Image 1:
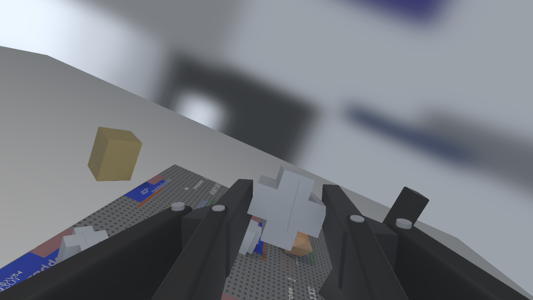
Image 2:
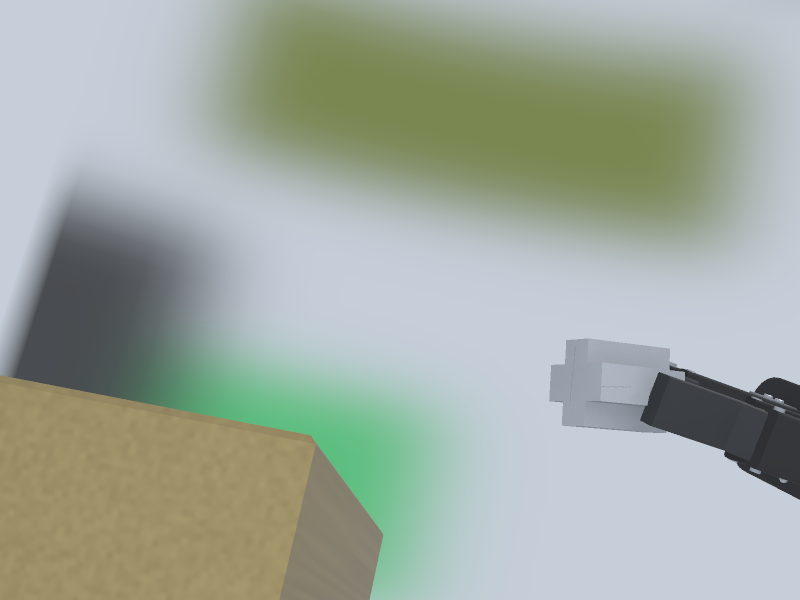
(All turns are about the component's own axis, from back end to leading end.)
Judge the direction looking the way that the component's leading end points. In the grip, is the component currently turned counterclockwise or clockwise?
Clockwise

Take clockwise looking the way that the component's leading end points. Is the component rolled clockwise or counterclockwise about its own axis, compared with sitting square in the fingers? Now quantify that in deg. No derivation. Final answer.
16° clockwise

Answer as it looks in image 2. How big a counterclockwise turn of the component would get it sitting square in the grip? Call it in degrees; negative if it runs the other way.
-16

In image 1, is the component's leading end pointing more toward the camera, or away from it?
Away
